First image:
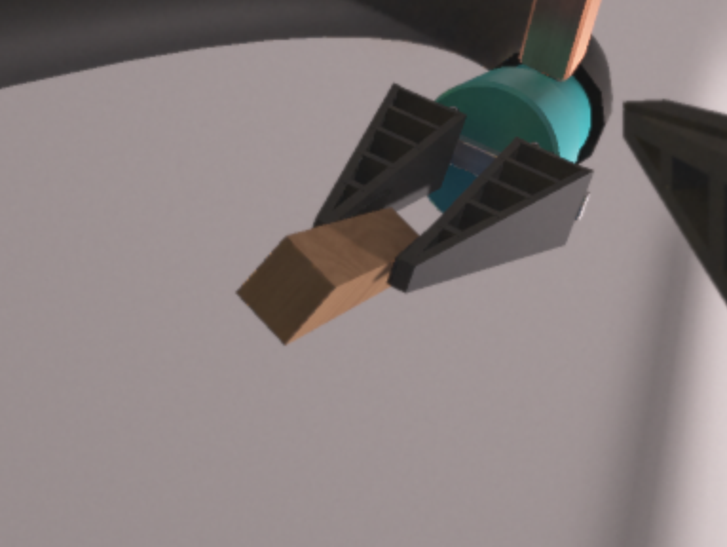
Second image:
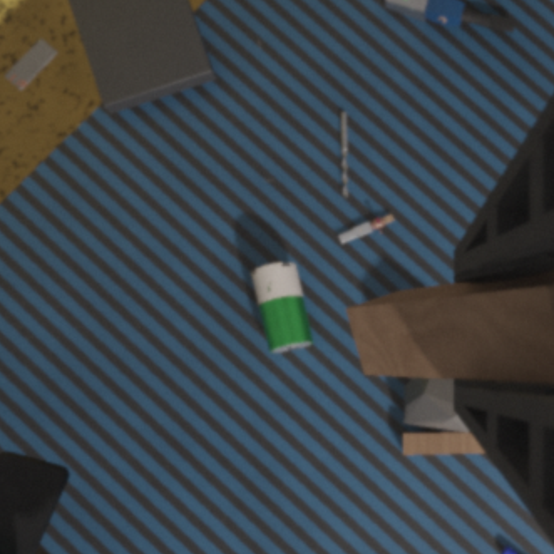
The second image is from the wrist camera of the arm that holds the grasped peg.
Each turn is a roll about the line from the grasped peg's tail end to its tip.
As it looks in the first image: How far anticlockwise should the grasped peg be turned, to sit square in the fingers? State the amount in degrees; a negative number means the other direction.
18

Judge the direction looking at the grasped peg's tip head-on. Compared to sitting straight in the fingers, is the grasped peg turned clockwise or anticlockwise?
clockwise

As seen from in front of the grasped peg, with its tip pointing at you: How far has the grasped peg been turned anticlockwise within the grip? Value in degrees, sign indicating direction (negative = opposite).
-18

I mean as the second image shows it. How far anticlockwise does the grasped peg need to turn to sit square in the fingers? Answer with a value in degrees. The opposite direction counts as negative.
-18
